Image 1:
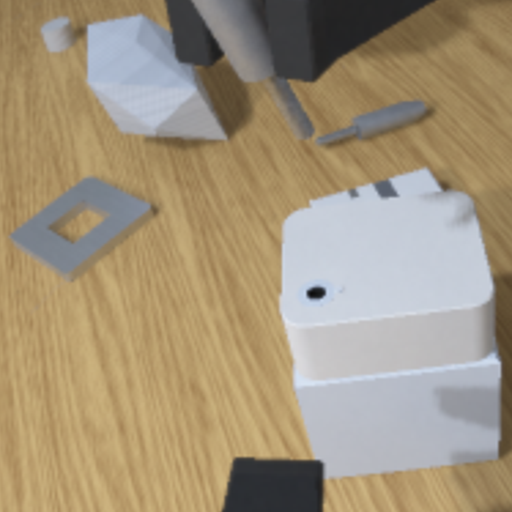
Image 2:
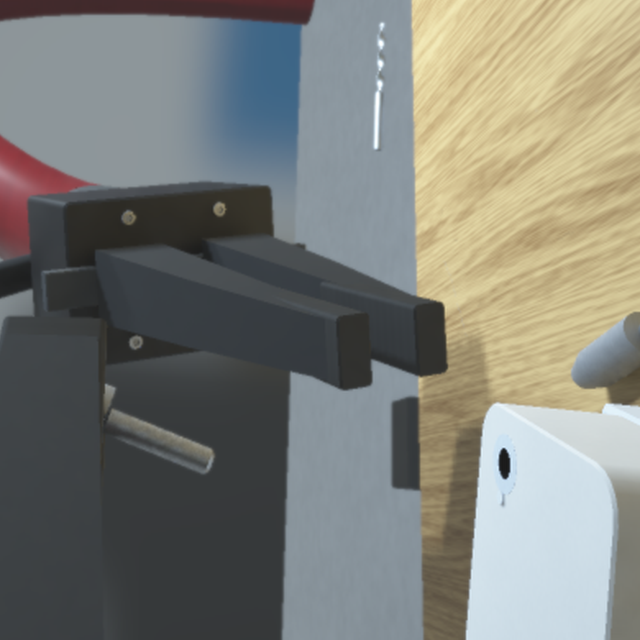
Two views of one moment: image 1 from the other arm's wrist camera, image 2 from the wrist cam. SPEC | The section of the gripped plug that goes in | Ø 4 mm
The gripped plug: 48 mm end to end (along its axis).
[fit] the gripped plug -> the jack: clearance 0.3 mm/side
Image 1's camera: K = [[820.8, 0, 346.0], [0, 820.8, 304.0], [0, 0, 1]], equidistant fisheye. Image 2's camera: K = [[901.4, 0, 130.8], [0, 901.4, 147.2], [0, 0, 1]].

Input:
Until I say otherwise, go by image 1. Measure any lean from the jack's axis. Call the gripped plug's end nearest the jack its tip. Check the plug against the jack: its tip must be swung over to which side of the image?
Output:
Left
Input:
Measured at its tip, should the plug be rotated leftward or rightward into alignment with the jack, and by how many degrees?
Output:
Leftward, 16°
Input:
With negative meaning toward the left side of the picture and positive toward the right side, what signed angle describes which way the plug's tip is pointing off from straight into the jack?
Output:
+16°
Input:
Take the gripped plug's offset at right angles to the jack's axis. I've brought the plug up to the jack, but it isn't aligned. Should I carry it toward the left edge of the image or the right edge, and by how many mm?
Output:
The left edge, 4.8 mm
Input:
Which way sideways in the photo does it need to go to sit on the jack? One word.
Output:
left
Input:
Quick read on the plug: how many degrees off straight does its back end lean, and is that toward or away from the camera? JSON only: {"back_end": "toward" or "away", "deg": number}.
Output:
{"back_end": "toward", "deg": 3}
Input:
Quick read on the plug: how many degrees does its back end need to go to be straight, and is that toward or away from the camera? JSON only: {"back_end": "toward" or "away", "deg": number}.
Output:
{"back_end": "away", "deg": 3}
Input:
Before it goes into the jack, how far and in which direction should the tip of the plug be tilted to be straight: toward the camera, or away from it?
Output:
3° toward the camera
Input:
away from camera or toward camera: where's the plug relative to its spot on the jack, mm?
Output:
toward camera, 3.2 mm
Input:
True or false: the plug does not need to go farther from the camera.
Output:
False
